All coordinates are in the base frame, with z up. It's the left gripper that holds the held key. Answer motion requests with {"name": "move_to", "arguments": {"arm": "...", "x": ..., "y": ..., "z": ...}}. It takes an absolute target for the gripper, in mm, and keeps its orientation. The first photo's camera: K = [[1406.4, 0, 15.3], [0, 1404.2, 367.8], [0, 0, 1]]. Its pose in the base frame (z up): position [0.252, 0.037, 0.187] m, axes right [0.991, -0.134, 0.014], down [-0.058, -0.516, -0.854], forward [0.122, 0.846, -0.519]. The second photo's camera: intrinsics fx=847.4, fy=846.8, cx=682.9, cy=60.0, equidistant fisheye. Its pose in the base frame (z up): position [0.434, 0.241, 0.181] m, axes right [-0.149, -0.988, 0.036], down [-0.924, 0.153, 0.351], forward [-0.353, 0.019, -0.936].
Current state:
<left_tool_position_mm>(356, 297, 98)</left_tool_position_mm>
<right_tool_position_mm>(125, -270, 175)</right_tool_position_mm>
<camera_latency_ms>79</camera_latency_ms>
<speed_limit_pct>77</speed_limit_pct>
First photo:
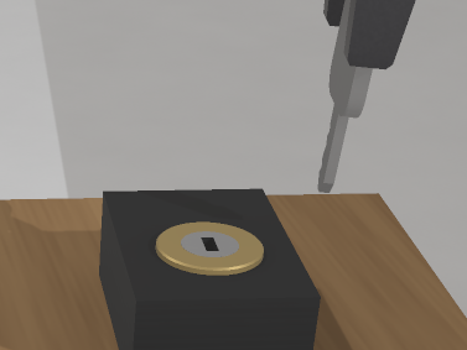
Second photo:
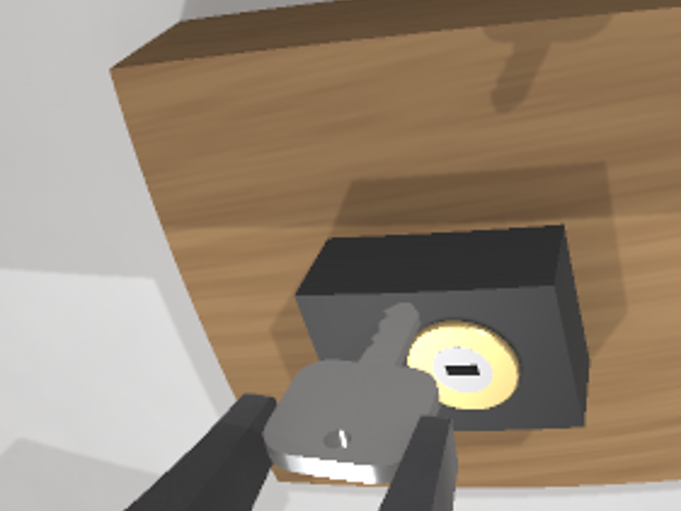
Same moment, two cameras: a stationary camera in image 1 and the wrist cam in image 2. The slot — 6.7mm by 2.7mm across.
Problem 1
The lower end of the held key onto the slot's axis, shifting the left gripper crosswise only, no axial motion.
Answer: {"name": "move_to", "arguments": {"arm": "left", "x": 332, "y": 296, "z": 98}}
